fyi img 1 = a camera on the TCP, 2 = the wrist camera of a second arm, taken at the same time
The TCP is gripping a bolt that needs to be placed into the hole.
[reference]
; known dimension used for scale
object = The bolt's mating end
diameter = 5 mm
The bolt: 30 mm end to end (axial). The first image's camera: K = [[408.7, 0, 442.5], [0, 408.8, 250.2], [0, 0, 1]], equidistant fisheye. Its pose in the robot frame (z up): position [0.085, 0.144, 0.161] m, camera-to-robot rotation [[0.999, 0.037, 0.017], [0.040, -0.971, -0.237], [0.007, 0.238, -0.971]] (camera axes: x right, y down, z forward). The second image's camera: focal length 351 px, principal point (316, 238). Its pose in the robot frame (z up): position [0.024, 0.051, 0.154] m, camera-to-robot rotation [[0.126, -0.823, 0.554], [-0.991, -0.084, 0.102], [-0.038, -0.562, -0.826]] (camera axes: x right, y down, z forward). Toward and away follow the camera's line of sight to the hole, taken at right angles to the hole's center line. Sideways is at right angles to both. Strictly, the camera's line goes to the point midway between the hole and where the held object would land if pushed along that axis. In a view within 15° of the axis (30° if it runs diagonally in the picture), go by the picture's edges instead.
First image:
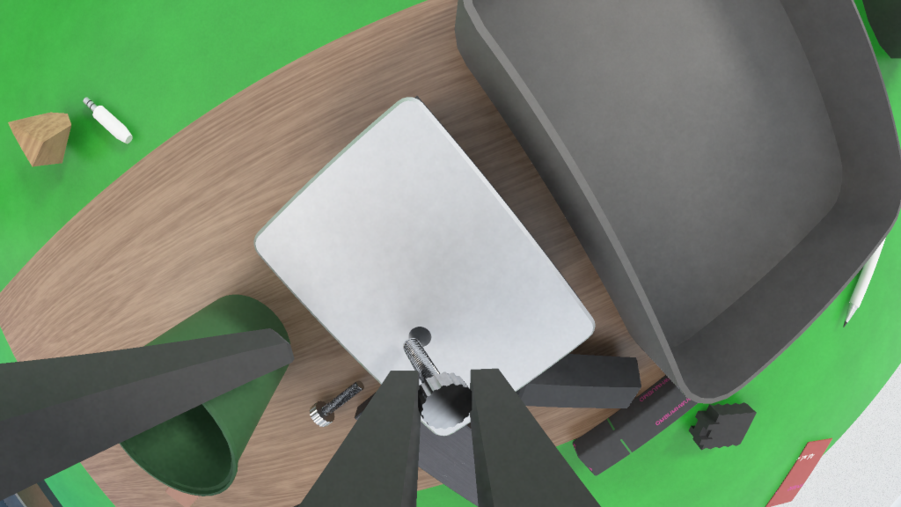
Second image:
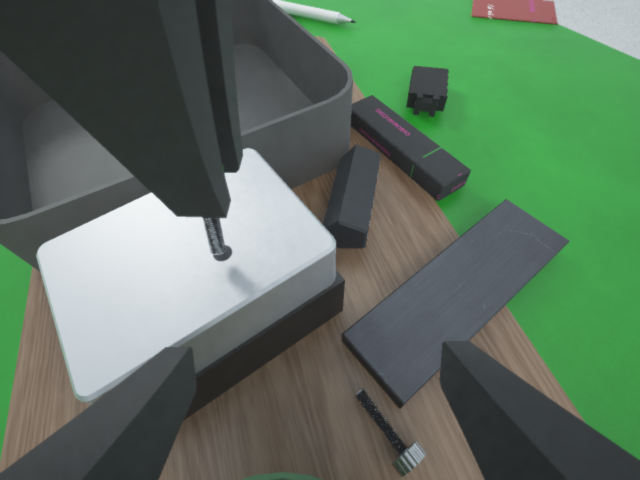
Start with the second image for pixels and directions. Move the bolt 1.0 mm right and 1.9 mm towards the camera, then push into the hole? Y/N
No. That move goes the wrong way. Swing the bolt's back end 11.3° left and 15.1° towards the camera, pivoting on its tip. Move the bolt 1.0 mm right and 1.9 mm away from the camera. Then guide it straight in.
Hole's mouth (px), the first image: (420, 336)
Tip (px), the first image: (411, 345)
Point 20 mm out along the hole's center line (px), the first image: (416, 373)
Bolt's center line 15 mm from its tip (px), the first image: (427, 373)
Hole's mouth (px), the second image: (222, 253)
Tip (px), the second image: (218, 250)
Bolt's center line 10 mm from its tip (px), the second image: (212, 224)
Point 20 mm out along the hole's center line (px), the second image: (204, 216)
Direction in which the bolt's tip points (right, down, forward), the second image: [-0.01, 0.80, 0.60]
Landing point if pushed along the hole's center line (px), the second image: (222, 258)
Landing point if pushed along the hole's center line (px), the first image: (412, 337)
